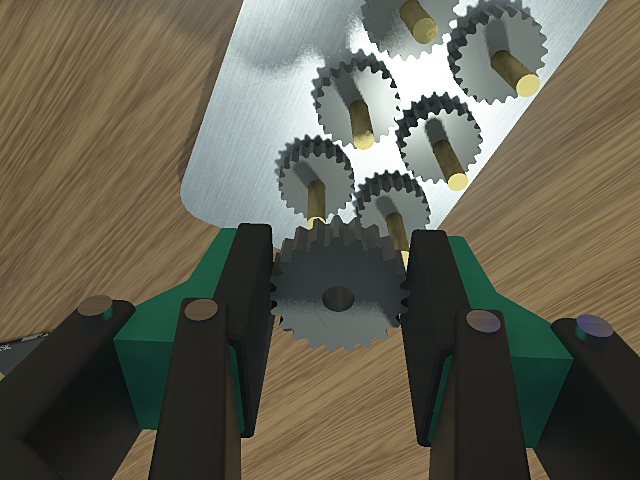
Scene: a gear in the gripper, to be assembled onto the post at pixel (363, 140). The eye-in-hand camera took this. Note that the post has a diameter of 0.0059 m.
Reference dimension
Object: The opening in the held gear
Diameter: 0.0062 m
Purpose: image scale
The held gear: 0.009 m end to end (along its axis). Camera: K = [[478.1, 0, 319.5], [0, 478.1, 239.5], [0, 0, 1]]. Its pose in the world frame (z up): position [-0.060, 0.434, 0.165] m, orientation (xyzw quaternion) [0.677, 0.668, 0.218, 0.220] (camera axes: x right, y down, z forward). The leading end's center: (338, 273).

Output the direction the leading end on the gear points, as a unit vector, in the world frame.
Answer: [0.11, 0.04, -0.99]

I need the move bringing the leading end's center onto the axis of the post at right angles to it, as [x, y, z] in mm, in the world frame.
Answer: [-7.7, 8.4, 0.0]

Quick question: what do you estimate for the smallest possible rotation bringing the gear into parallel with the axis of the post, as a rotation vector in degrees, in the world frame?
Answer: [-2, 6, 0]

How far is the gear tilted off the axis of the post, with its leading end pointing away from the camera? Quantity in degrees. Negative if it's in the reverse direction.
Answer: 6

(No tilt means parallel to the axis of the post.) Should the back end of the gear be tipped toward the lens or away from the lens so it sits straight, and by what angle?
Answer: Away from the lens, 6°

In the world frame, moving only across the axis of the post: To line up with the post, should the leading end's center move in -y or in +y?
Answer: +y

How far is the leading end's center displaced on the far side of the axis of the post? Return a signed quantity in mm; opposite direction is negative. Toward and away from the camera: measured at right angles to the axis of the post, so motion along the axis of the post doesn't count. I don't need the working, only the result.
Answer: 6.6

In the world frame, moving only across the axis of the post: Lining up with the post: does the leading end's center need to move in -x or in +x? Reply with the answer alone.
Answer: -x

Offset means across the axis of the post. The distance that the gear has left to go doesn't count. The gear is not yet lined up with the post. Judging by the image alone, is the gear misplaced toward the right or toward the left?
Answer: Toward the left

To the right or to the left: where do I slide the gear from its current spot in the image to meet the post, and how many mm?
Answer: To the right, 9.3 mm

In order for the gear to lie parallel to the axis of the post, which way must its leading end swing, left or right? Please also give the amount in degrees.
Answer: 2 deg left

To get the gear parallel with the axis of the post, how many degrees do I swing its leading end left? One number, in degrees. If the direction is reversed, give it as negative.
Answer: 2
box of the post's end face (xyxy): [353, 130, 374, 149]
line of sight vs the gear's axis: 34 deg
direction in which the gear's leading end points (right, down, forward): [0.04, -0.50, 0.87]
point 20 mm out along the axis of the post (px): (370, 174)
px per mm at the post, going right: 3.6
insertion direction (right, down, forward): [0.00, -0.59, 0.81]
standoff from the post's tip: 47.9 mm
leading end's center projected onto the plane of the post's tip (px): (333, 165)
